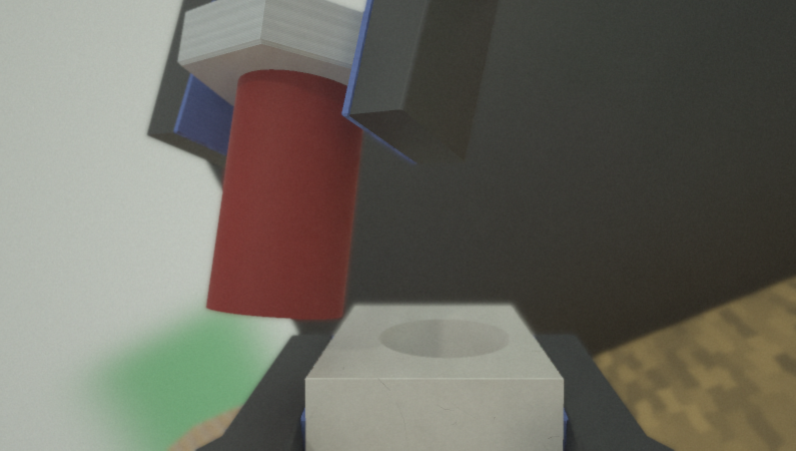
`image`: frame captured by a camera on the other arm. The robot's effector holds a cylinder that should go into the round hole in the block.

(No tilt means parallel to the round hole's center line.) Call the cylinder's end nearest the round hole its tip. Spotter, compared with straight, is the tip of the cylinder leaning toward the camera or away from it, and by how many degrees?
Toward the camera, 9°
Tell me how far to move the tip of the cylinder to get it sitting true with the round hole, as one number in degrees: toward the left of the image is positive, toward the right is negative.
-6°
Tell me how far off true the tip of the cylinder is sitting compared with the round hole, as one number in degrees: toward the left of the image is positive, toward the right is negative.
6°
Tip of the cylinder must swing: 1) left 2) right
2
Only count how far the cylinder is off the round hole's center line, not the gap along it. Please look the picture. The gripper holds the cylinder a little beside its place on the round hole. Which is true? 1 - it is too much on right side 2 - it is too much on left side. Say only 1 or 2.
2
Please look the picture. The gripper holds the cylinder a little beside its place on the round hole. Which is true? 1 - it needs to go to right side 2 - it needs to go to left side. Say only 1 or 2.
1
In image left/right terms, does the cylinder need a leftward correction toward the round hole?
No
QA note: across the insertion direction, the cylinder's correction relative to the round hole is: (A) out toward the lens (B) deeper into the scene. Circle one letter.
B
